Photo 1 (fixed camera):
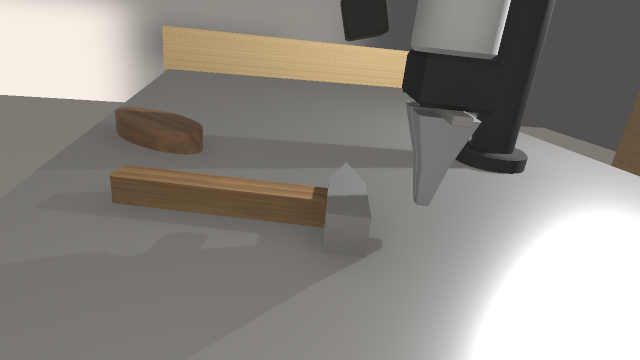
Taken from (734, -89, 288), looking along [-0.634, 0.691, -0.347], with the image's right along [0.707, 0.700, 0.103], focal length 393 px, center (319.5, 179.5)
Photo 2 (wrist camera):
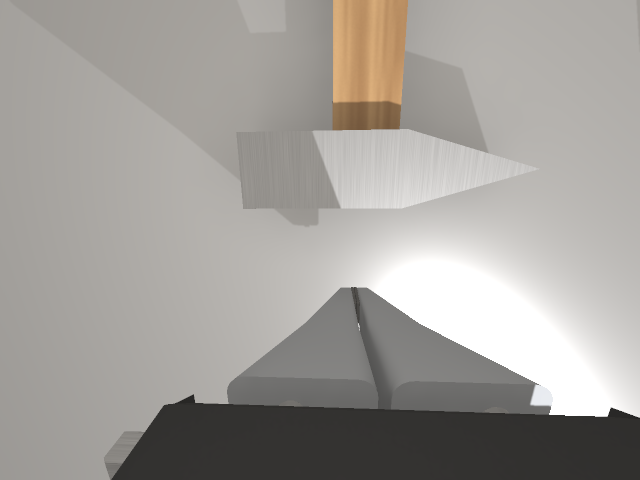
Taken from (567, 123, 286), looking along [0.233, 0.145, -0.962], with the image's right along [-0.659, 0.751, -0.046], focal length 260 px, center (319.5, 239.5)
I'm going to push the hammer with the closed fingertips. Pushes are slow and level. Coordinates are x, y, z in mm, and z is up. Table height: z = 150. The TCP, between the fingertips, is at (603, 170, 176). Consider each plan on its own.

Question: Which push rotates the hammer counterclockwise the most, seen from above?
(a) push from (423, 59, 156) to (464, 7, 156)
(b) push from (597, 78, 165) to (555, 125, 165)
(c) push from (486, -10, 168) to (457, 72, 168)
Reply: (a)

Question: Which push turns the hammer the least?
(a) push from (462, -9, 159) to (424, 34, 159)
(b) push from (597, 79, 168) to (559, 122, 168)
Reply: (b)

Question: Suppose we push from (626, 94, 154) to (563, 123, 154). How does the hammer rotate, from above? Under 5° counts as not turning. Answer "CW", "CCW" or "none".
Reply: none

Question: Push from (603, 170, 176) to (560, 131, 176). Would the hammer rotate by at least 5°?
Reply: No

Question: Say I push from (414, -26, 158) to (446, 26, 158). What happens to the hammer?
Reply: It slides along with almost no turn.

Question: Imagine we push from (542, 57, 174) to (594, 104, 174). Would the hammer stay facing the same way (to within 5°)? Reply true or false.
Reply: false

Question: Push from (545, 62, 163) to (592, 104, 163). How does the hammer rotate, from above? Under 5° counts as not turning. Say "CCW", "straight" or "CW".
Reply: CCW

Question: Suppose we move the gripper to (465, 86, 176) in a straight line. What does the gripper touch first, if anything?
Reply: The hammer

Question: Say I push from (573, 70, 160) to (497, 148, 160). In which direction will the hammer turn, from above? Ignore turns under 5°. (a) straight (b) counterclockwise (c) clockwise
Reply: c

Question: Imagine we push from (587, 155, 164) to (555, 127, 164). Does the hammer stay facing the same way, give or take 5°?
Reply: Yes

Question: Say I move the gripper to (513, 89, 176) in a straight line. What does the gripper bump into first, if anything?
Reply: The hammer
